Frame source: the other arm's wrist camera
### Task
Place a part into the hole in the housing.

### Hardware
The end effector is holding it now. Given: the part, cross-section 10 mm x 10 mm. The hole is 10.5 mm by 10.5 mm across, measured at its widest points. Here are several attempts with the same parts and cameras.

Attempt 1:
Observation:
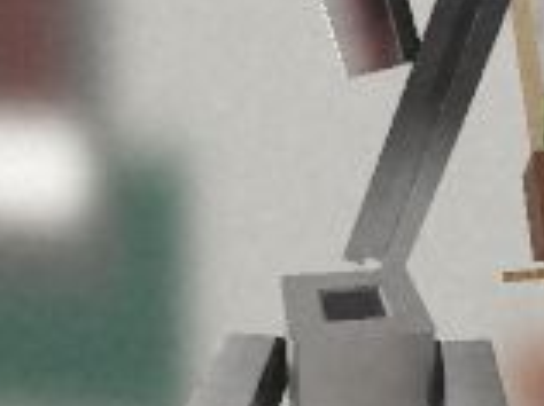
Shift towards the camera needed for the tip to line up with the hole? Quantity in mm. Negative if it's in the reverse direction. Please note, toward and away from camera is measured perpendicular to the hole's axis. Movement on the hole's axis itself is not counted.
-2.0

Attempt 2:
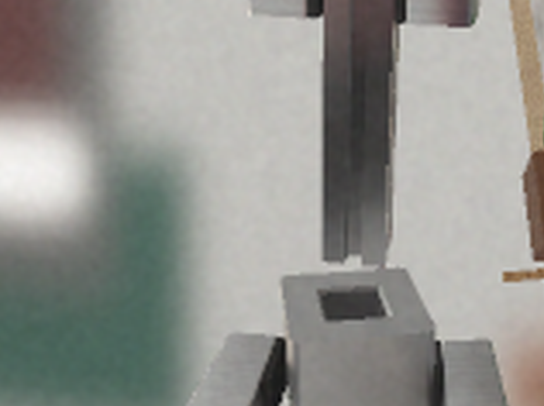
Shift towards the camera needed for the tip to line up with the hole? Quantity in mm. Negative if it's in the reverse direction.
-6.5

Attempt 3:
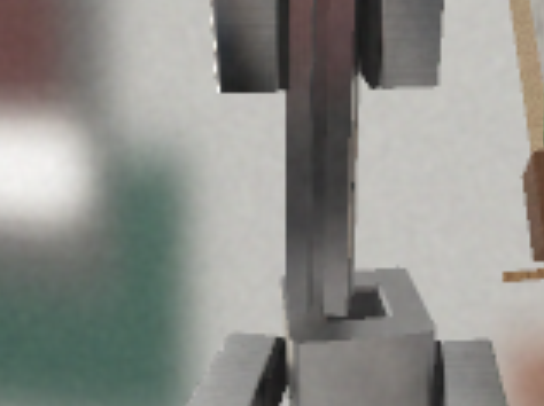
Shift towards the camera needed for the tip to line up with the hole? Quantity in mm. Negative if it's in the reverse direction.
-2.6

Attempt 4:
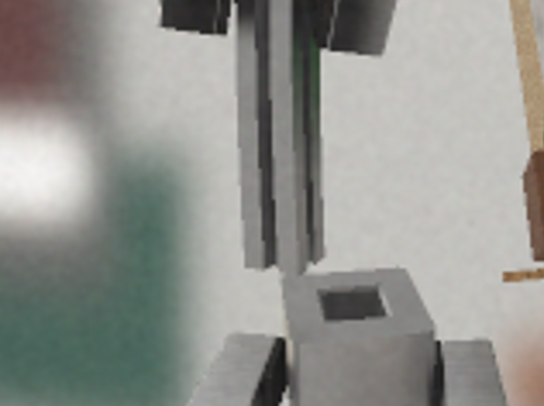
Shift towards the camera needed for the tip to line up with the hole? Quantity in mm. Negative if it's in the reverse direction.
-2.3
